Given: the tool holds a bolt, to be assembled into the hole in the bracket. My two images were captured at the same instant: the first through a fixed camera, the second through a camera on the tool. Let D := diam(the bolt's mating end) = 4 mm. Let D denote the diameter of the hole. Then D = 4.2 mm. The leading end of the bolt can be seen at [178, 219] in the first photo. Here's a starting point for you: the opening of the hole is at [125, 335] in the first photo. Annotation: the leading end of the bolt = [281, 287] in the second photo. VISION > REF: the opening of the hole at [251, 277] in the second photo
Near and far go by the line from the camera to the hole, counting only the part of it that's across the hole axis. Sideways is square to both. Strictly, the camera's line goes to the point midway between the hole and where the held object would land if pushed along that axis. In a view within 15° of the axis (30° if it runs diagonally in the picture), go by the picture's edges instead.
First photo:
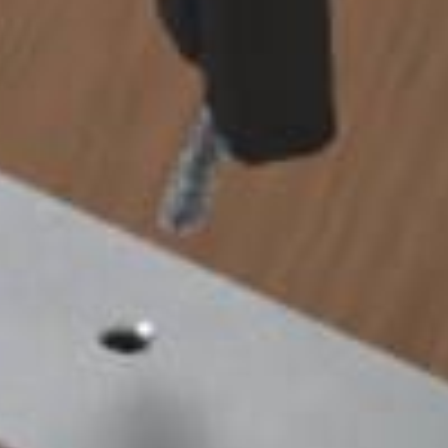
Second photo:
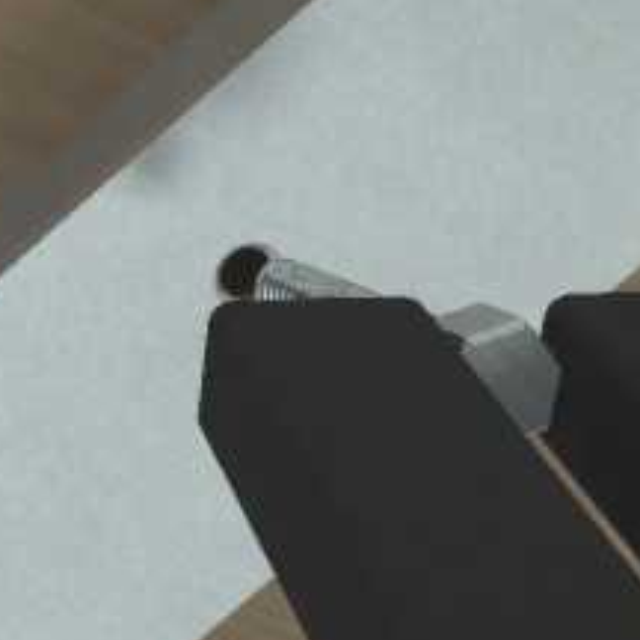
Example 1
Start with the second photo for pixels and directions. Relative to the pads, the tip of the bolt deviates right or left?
left

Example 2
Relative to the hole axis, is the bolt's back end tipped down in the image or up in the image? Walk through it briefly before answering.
Tip at [281, 287]
20 mm back along its center line: [507, 383]
If it were straight, that would be at [465, 458]
The difference has a component of 83.1 px up in the image
At about 18.89 px/mm, that's 83.1 / 18.89 = 4.4 mm
Its back end leans asin(4.4 / 20) = 13° that way, so its tip points down in the image
=> up

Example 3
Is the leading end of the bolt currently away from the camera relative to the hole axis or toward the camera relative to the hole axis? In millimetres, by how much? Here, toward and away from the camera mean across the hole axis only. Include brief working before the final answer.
The second photo: tip at [281, 287], hole at [251, 277]
The first photo: tip at [178, 219], hole at [125, 335]
Let g be the gap along the axis, d the offset away from the second photo's camera, and s the offset downward in the second photo
s ≈ -1.0 mm
In the second photo it looks 1.7 mm out along the axis: 0.59 g + 0.81 d + 0.01 s = 1.7
In the first photo it looks 10.7 mm out along the axis: 0.82 g - 0.5 d + 0.27 s = 10.7
Solving: g = 10.2 mm, d = -5.3 mm
=> toward, 5.3 mm

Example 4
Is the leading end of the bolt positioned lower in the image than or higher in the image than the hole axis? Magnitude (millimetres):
higher, 1.0 mm
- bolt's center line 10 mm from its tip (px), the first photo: [214, 133]
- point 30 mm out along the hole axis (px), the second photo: [513, 527]
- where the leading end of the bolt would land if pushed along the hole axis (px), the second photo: [212, 223]
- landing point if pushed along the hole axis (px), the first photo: [166, 312]

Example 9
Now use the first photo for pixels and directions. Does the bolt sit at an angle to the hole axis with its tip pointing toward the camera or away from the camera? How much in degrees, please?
away, 3 deg
